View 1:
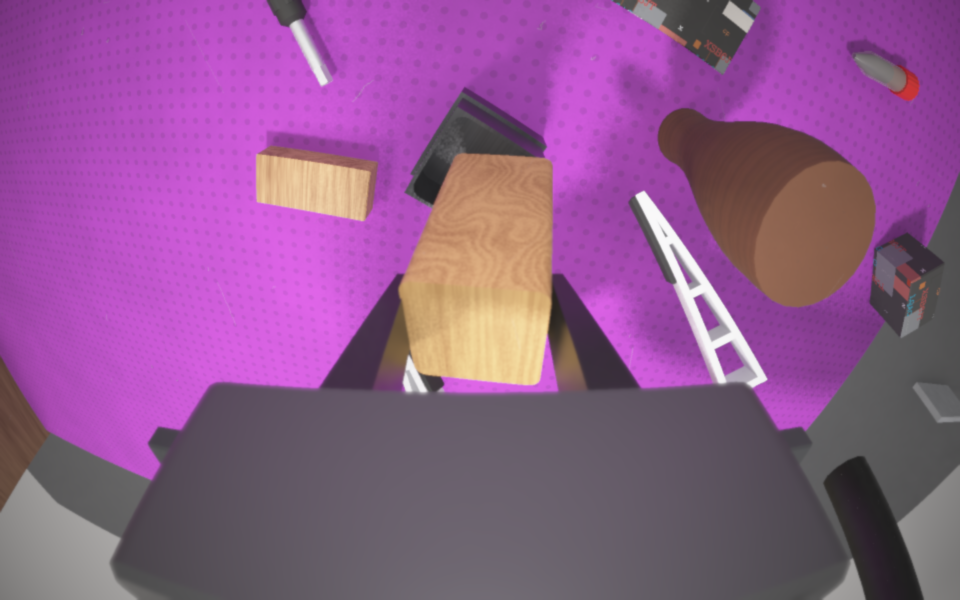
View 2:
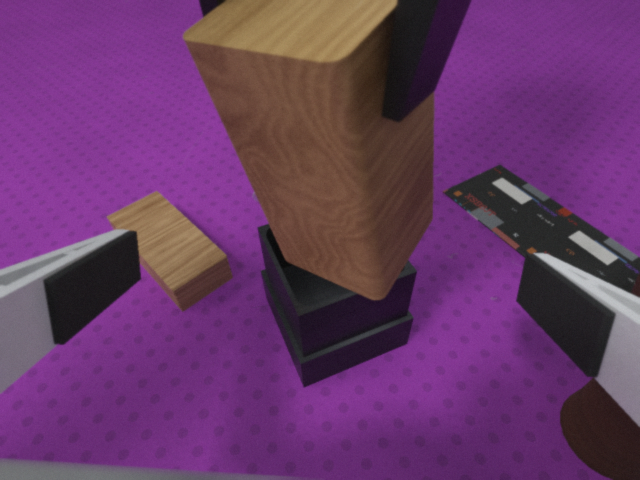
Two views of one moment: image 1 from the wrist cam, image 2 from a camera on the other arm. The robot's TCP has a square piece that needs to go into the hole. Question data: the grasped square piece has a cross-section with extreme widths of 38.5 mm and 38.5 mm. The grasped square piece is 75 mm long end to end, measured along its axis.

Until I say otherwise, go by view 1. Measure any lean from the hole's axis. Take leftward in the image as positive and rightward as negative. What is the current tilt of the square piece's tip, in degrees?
-5°
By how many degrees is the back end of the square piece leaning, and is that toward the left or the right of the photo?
5°, toward the left.
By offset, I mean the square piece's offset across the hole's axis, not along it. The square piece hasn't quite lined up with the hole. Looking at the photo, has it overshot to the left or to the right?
It has overshot to the right.
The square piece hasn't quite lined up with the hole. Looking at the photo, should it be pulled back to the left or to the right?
It should be pulled back to the left.
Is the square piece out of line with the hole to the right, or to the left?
right
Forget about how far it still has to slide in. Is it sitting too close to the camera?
No
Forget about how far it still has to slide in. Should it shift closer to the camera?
Yes
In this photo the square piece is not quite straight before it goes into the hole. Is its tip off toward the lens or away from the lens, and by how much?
Toward the lens, 10°
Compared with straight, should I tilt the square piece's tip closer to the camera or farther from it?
Farther from the camera.
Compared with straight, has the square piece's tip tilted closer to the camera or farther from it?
Closer to the camera.
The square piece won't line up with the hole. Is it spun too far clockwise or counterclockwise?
It's spun 33° too far counterclockwise.
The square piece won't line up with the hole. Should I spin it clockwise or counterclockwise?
Spin it 33° clockwise.
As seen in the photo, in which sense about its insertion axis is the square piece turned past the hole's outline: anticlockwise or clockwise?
anticlockwise
